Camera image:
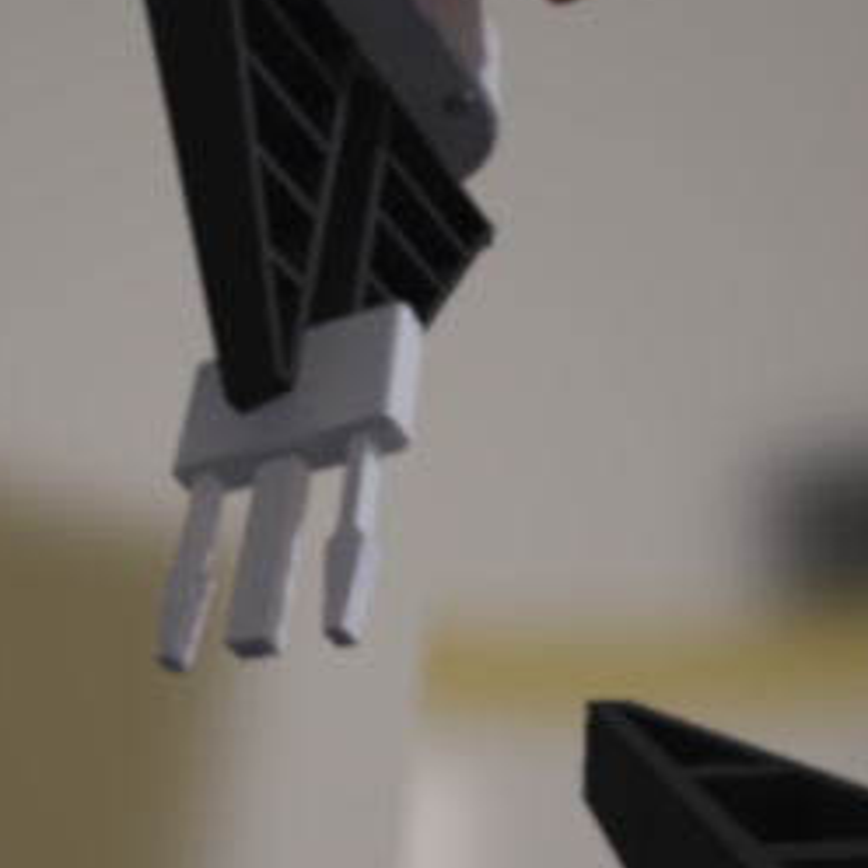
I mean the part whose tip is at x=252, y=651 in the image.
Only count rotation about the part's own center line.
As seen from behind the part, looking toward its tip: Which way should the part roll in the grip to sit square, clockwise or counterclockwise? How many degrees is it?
Clockwise, 9 degrees

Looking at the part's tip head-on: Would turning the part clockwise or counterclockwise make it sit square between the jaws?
Counterclockwise

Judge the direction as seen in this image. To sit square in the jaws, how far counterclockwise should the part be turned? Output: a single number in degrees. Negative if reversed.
9

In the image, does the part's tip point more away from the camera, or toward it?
Toward
